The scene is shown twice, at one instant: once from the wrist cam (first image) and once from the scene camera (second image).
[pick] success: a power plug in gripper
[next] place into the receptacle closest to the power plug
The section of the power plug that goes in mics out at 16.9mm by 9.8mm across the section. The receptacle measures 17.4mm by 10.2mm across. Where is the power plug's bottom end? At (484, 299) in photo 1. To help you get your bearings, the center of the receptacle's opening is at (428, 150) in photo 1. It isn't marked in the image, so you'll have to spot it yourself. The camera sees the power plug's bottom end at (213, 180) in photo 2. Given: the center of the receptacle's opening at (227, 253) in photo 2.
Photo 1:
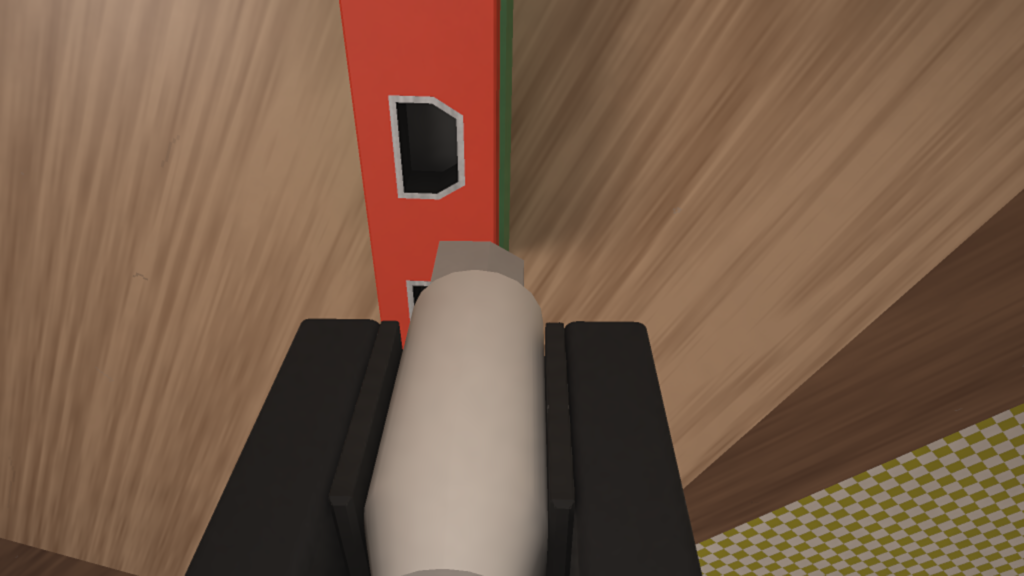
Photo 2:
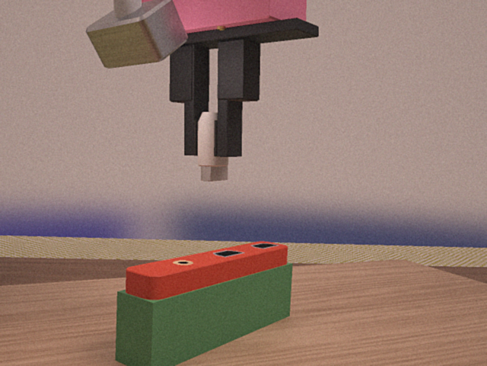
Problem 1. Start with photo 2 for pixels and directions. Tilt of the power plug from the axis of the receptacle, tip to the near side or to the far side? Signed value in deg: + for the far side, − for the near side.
1
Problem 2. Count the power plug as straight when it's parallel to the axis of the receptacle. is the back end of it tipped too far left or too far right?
left
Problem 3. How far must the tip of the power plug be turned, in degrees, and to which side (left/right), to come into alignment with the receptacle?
2 degrees, left
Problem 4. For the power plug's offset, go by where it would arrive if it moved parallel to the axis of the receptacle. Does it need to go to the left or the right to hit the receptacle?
right
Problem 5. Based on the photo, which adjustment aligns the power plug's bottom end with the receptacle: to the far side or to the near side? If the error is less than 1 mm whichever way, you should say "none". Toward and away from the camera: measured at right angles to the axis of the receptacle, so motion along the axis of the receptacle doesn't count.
near side
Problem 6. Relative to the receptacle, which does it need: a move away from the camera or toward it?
toward
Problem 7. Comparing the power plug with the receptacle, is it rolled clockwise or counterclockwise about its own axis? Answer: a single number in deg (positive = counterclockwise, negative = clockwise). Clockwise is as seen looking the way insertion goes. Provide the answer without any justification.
1
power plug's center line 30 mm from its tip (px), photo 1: (463, 503)
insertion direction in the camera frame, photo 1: [0.03, -0.60, 0.80]
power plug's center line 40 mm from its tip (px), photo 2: (213, 114)
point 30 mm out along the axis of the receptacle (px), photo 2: (229, 204)
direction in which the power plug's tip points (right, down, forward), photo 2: [-0.02, 0.99, 0.10]
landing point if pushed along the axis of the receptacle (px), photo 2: (210, 250)
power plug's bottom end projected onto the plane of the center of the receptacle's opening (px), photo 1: (501, 146)
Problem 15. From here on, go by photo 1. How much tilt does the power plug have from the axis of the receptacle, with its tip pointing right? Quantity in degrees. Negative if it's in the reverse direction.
0
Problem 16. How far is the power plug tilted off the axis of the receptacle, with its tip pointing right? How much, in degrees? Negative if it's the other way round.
0
